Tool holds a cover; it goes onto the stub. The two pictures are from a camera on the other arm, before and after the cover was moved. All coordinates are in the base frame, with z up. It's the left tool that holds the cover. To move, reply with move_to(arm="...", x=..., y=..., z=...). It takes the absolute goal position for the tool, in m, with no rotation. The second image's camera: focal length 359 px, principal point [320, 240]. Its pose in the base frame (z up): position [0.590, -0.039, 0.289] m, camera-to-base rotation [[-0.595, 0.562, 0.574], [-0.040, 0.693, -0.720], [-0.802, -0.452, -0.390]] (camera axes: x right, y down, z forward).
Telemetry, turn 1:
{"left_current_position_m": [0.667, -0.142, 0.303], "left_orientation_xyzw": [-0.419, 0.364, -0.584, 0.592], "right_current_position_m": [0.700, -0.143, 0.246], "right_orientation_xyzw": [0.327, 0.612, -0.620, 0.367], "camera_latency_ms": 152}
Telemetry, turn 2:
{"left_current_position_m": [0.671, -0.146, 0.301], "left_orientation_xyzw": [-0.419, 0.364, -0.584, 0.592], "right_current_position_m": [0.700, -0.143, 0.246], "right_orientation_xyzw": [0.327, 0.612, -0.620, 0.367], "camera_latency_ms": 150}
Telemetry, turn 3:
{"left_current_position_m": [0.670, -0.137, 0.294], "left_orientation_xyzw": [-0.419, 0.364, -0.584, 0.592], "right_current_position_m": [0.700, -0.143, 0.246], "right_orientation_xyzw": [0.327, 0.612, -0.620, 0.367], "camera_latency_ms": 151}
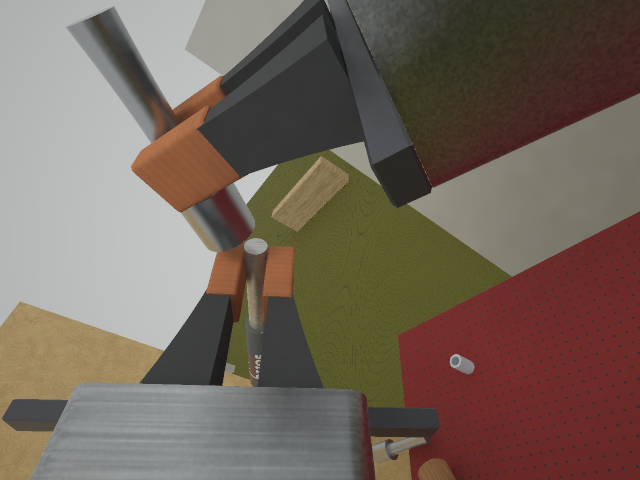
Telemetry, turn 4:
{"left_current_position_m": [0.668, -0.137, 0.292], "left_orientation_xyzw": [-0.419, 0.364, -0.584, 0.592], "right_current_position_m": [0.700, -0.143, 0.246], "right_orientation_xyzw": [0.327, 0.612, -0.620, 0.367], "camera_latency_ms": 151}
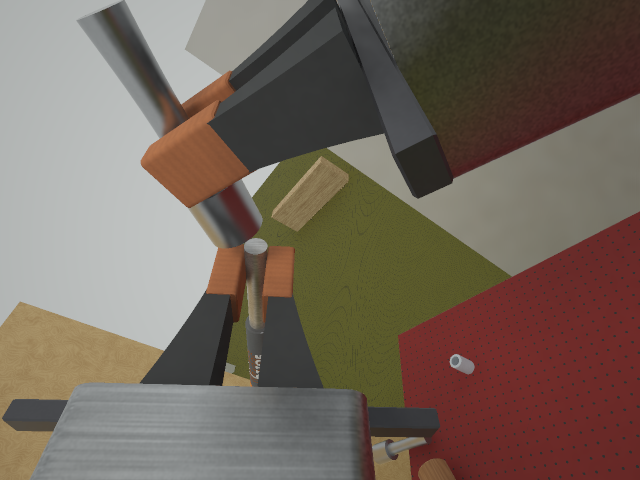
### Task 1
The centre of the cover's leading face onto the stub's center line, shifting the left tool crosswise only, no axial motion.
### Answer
move_to(arm="left", x=0.665, y=-0.138, z=0.286)
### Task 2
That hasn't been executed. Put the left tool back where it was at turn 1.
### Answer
move_to(arm="left", x=0.667, y=-0.142, z=0.303)
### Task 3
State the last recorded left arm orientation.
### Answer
[-0.419, 0.364, -0.584, 0.592]
